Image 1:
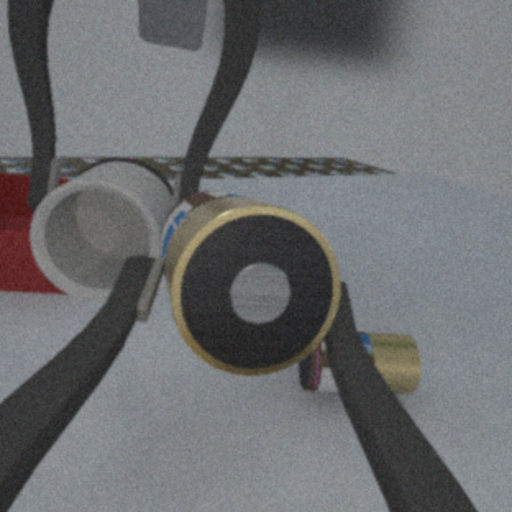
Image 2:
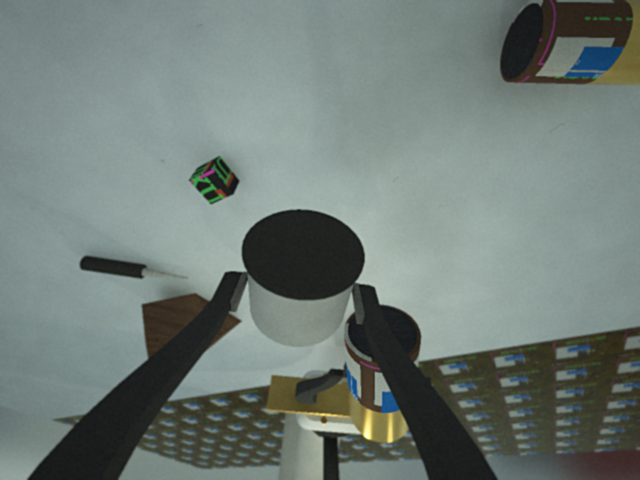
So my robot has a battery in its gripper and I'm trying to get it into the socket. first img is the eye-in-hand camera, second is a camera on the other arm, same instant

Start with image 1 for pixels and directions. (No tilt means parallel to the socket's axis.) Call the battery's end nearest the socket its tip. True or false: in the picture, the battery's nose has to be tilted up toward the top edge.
True
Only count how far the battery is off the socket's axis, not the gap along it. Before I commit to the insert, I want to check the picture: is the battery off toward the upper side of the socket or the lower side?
It's off toward the upper side in the picture.
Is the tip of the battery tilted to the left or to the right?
The tip is tilted to the left.
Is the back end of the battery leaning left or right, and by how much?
Right, 13°
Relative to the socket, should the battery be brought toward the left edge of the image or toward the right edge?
It should be brought toward the left edge.
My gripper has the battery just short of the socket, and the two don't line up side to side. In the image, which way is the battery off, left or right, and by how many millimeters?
Right, 38.3 mm
